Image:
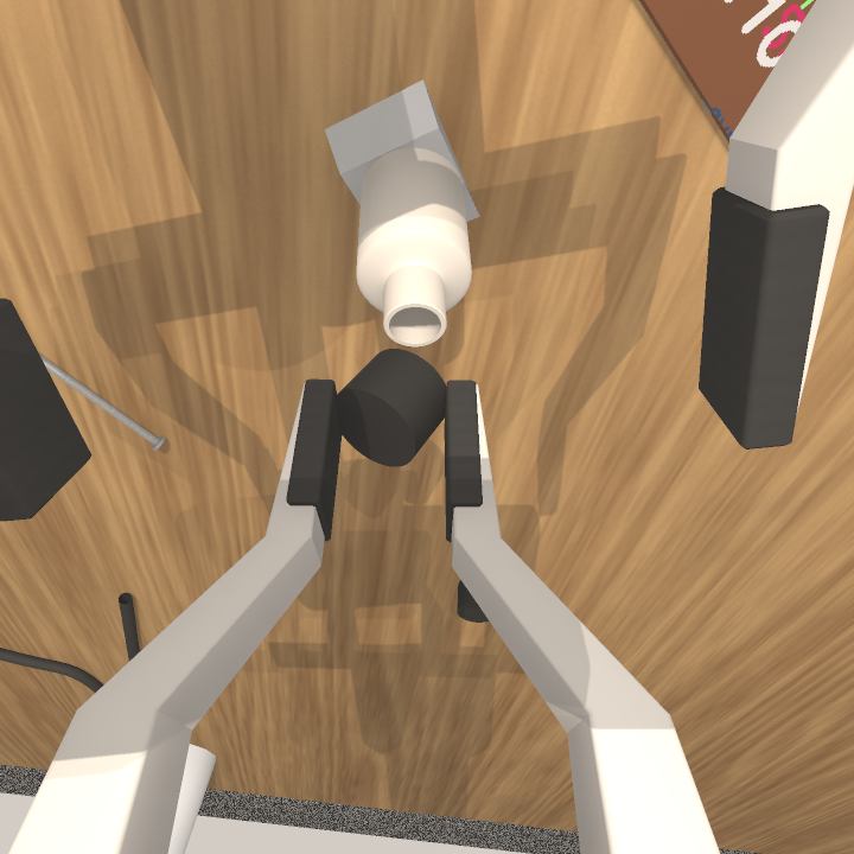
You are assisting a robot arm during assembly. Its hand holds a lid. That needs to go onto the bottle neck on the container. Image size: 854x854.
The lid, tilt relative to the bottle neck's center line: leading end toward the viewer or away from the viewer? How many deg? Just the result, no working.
10° away
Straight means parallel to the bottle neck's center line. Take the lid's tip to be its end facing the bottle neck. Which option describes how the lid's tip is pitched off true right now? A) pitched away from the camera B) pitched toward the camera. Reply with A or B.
A
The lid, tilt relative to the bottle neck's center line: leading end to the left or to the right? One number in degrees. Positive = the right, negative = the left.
31
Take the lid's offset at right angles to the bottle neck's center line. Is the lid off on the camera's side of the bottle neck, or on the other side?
the other side
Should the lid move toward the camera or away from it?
toward
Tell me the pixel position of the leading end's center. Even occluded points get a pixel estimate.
[410, 386]
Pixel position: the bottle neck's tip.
[415, 326]
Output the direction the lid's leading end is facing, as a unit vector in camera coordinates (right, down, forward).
[0.50, -0.61, 0.61]
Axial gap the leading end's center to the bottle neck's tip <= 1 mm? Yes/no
No
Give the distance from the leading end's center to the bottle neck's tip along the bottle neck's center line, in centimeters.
1.2
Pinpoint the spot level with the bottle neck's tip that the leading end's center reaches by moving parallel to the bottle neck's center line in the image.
[409, 336]
